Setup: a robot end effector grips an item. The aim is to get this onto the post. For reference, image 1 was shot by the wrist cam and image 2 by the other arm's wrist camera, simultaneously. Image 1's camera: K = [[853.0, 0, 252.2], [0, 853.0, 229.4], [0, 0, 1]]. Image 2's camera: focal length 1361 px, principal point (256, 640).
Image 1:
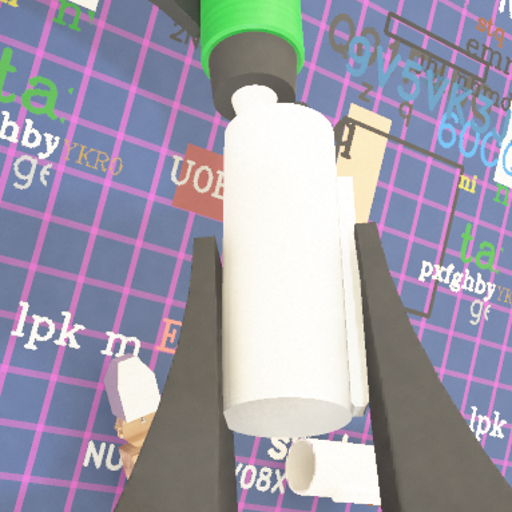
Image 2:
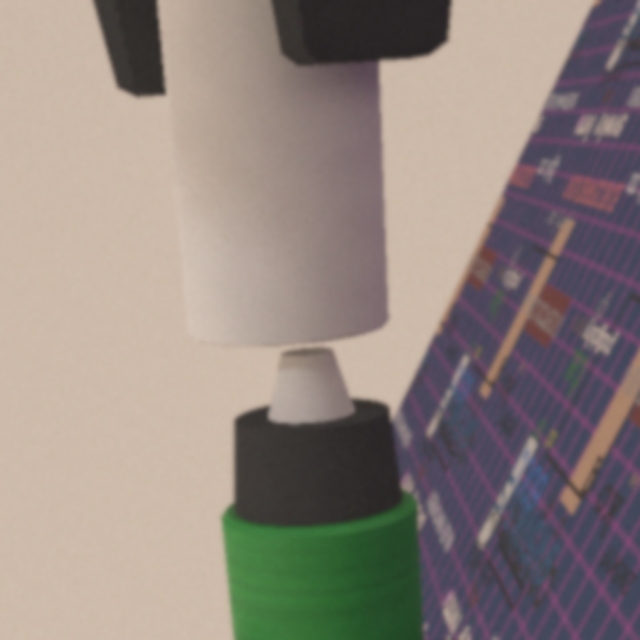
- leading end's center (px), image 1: (278, 136)
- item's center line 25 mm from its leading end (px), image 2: (269, 34)
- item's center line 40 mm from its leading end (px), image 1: (284, 356)
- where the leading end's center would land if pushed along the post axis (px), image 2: (289, 346)
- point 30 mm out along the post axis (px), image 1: (262, 283)
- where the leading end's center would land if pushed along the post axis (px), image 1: (278, 128)
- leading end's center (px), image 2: (288, 328)
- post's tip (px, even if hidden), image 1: (255, 126)
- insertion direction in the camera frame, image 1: [-0.03, -0.86, 0.50]
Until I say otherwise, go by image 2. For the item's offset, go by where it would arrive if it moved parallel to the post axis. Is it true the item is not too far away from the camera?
No
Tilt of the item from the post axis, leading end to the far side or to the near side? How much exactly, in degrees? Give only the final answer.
far side, 1.3 degrees
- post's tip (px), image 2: (306, 351)
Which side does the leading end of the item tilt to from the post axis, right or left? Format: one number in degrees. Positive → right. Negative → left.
-0.9
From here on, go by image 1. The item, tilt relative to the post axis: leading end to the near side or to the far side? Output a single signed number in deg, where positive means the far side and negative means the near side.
0.0
